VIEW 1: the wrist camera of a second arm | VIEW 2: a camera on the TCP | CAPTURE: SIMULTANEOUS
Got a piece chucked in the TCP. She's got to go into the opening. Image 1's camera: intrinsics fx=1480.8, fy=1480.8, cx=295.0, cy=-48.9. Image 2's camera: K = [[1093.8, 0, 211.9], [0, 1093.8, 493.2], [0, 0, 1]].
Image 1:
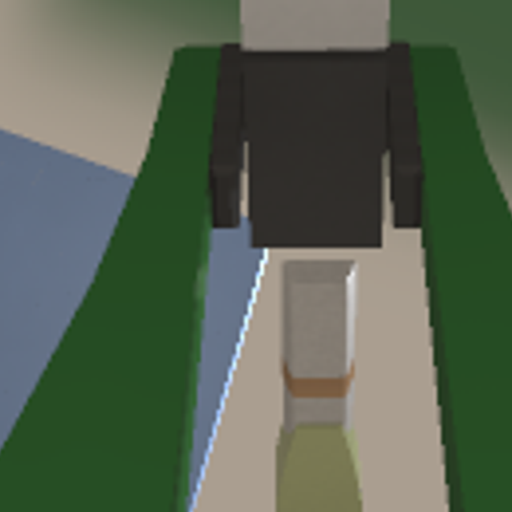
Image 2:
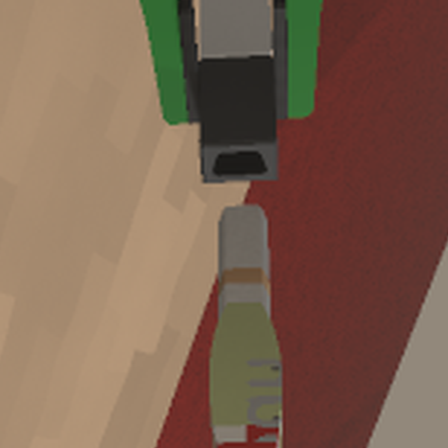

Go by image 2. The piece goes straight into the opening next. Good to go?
No. Shift the piece 0.17 cm towards the camera. Then push it straight in.
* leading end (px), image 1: (319, 271)
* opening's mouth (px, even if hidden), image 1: (316, 221)
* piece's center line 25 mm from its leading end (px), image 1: (318, 479)
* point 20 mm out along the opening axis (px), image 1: (316, 403)
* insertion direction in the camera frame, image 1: [-0.01, -0.83, -0.55]
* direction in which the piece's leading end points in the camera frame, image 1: [-0.01, -0.83, -0.55]
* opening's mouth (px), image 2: (239, 163)
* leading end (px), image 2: (242, 213)
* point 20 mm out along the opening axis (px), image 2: (242, 281)
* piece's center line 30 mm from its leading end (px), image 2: (246, 411)
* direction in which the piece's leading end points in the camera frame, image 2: [0.00, -0.82, 0.57]
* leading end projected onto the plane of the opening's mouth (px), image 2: (241, 175)
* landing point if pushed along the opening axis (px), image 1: (319, 204)
